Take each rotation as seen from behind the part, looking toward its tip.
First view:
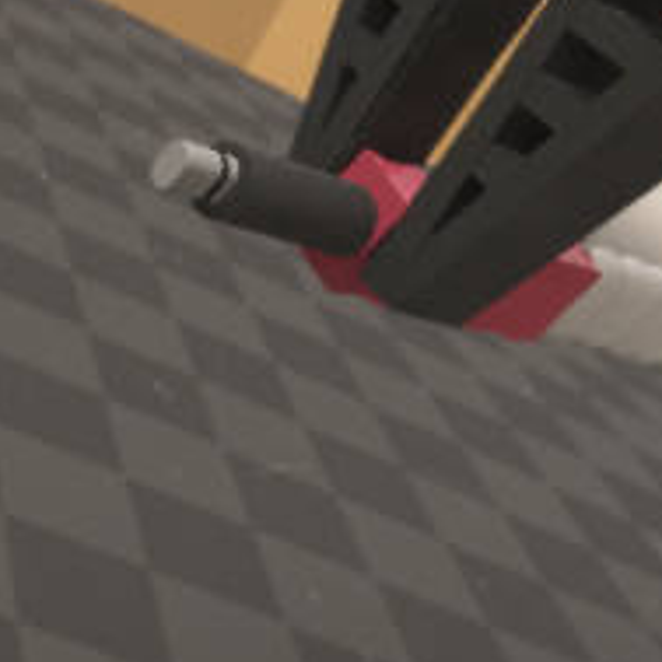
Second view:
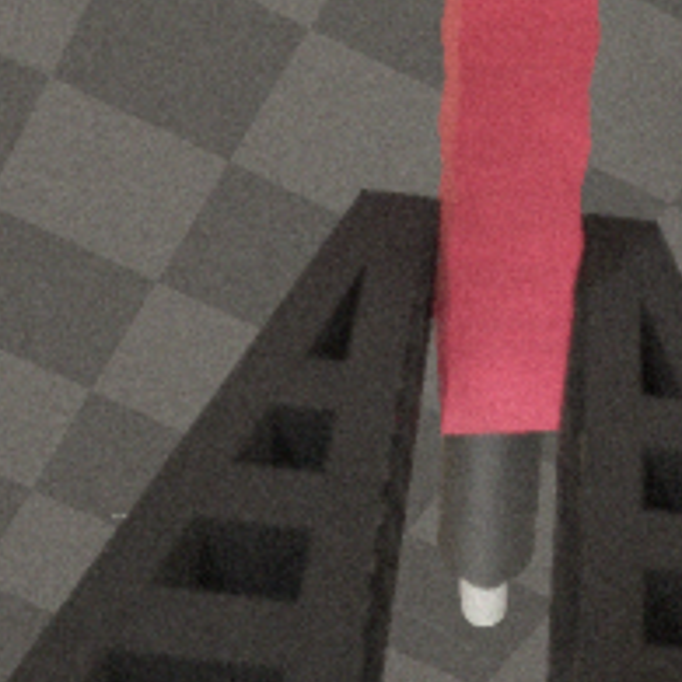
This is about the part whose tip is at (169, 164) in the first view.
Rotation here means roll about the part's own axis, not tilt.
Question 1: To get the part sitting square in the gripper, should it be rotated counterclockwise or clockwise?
clockwise
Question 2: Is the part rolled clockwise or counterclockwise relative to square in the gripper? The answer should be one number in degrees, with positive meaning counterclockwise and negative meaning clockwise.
+9
